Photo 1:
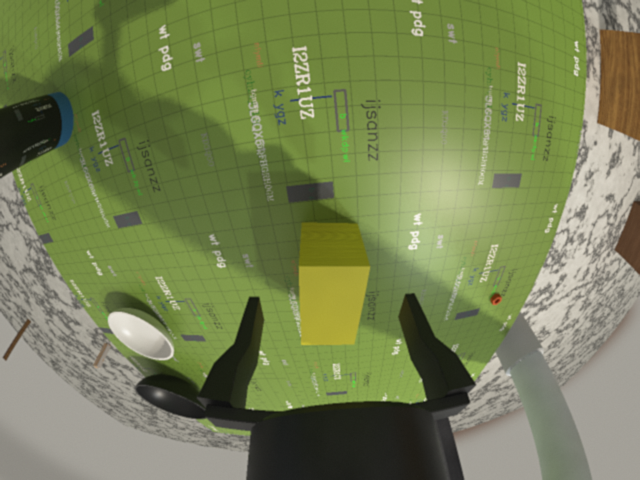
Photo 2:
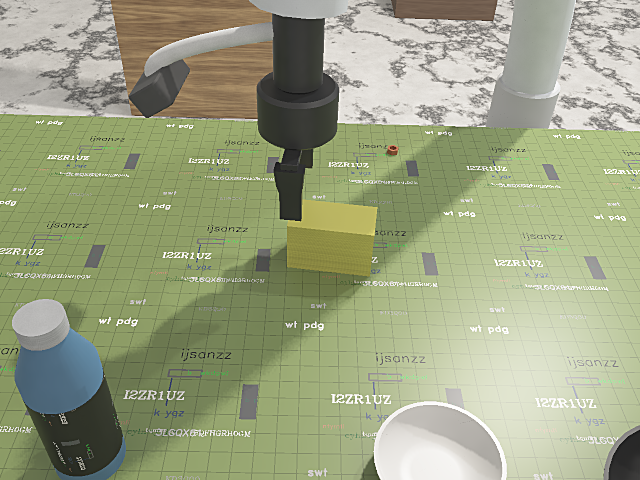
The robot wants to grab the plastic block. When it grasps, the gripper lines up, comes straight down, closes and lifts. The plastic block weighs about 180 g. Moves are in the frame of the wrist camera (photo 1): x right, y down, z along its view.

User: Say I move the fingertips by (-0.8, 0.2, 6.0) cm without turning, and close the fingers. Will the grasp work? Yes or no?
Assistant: Yes

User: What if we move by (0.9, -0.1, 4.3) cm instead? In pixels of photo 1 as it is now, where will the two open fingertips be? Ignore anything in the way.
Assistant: (287, 291) and (395, 289)

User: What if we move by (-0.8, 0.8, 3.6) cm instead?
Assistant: (262, 306) and (374, 305)
